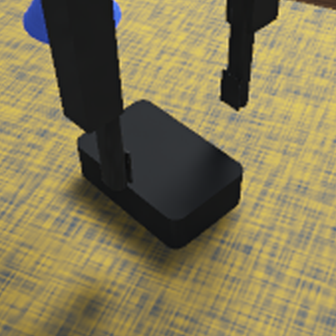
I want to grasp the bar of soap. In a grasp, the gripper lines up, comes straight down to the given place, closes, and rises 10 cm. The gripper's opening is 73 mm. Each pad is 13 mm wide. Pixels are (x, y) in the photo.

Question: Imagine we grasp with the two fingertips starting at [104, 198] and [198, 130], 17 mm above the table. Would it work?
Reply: Yes
